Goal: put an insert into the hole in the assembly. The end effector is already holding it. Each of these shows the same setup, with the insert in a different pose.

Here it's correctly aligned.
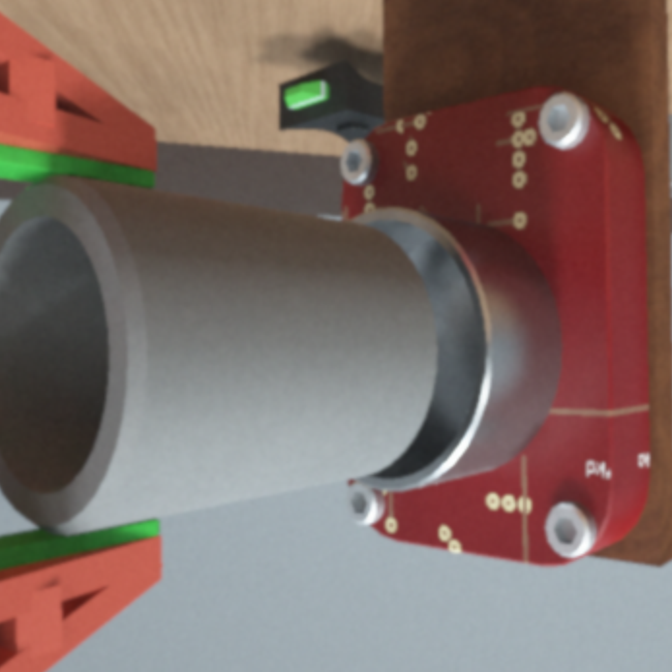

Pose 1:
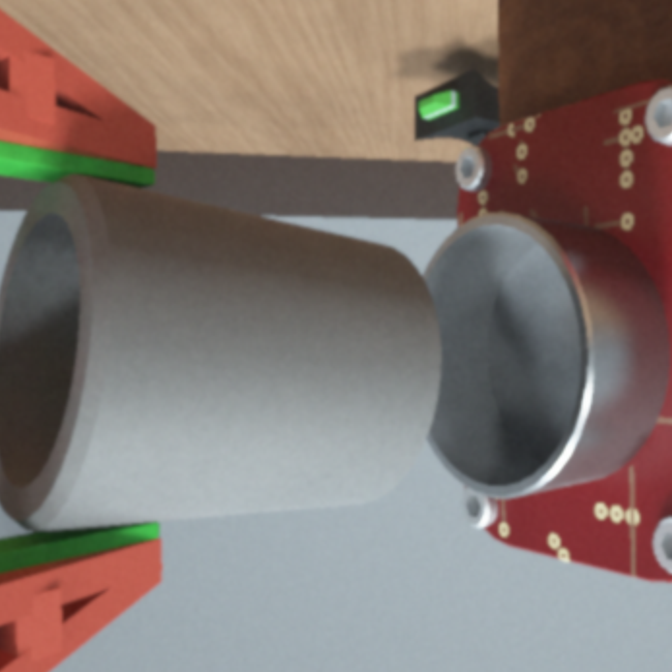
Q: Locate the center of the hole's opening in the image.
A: [486, 355]

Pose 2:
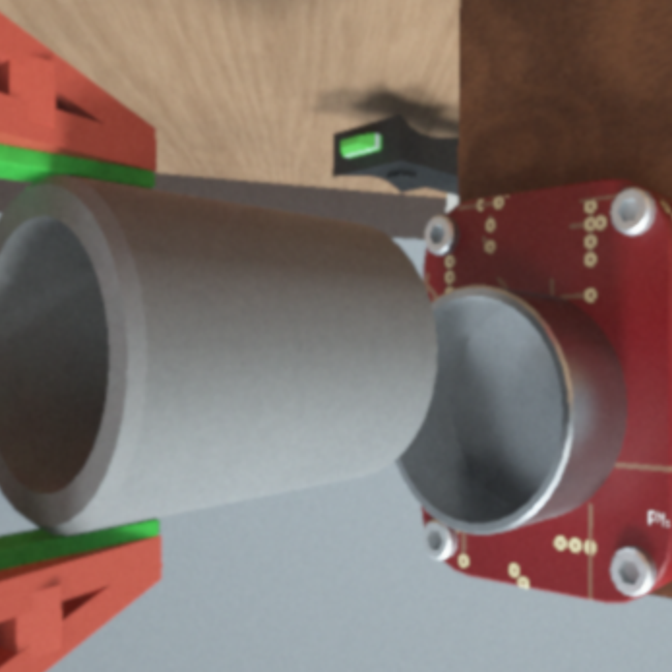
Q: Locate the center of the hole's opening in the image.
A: [469, 409]

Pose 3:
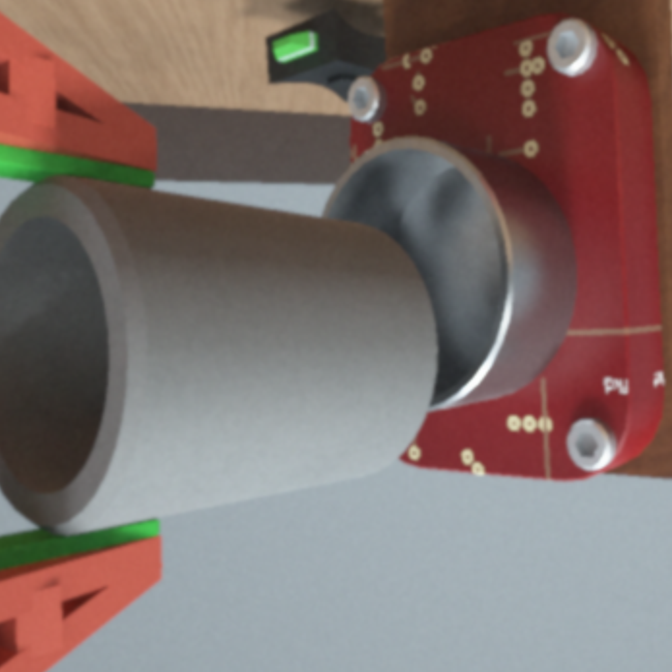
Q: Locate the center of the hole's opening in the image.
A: [401, 276]

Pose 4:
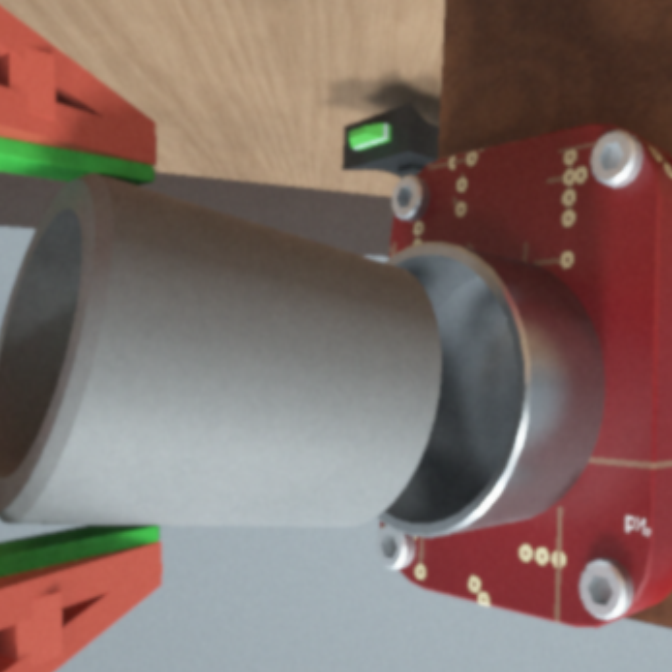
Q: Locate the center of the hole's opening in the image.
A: [416, 387]

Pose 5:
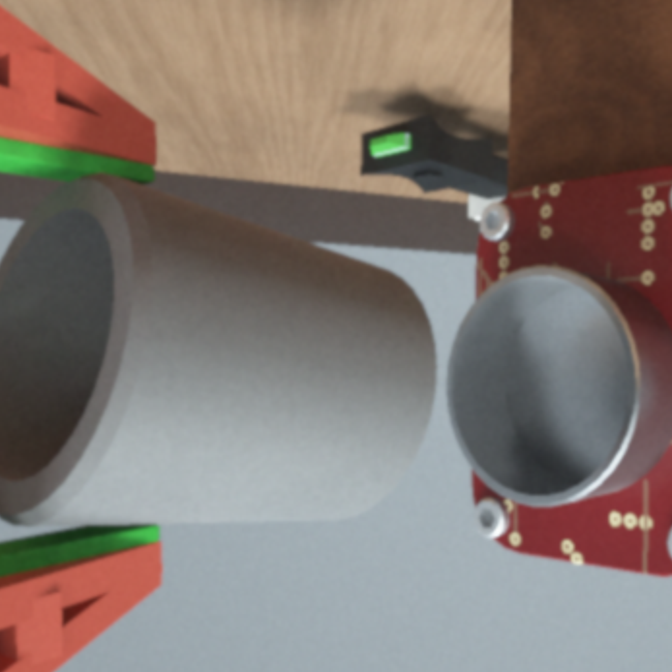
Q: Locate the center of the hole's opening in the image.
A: [533, 384]

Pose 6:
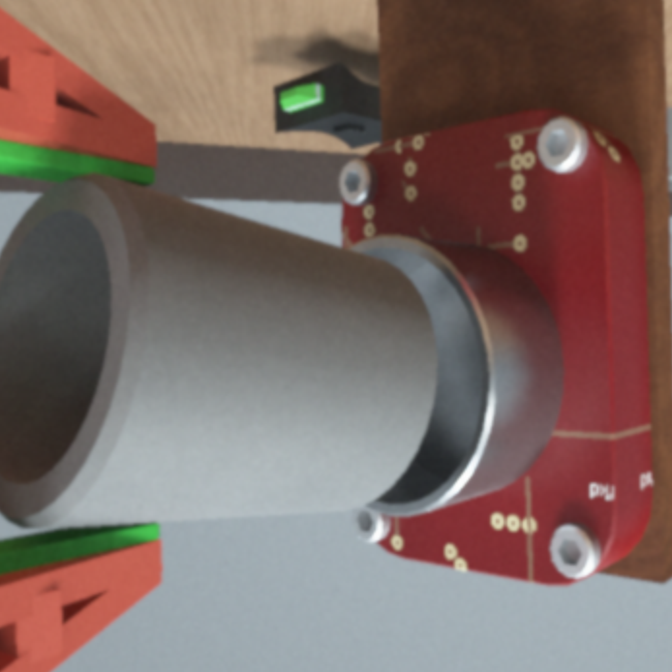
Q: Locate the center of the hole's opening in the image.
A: [383, 376]
